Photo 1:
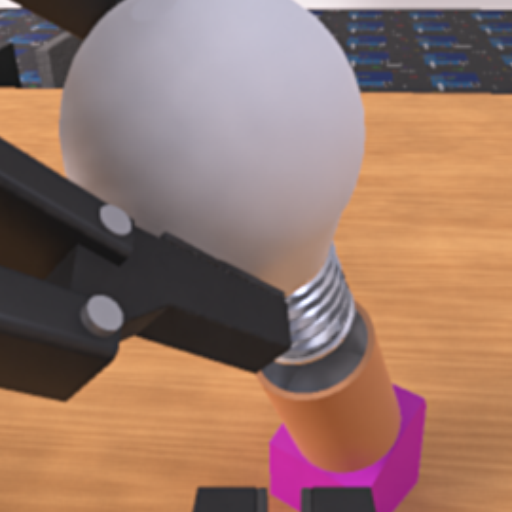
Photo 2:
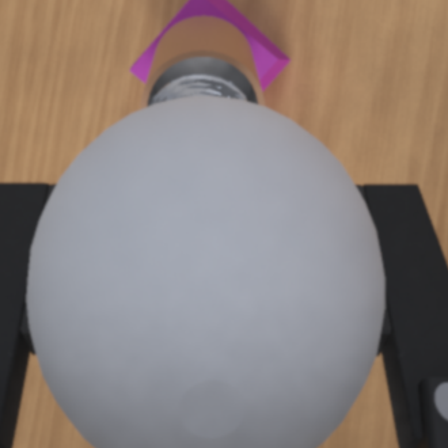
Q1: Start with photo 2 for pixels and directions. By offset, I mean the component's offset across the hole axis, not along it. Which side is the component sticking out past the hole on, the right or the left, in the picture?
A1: left
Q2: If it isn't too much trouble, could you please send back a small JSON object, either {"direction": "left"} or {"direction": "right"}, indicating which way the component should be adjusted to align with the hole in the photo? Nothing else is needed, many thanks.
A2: {"direction": "right"}
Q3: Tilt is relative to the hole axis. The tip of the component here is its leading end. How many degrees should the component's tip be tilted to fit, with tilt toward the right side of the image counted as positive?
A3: 2°
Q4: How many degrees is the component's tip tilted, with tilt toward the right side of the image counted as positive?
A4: -2°
